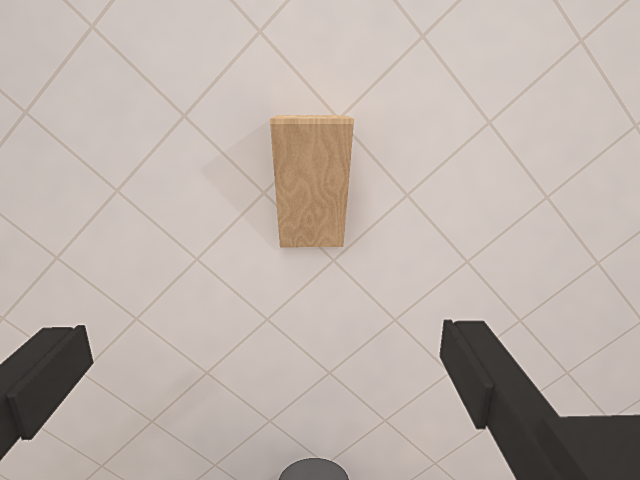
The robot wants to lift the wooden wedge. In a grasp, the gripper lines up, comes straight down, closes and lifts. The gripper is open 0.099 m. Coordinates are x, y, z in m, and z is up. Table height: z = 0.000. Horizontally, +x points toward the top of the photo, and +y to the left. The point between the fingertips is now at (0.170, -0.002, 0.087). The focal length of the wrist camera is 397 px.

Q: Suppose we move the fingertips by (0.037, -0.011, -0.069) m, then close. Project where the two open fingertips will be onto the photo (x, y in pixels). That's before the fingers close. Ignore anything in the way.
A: (186, 171) and (424, 169)

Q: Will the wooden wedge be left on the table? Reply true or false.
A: false

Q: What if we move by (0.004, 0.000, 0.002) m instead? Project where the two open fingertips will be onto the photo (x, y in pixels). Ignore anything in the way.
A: (83, 335) and (444, 329)

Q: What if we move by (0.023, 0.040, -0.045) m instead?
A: (30, 220) and (302, 217)
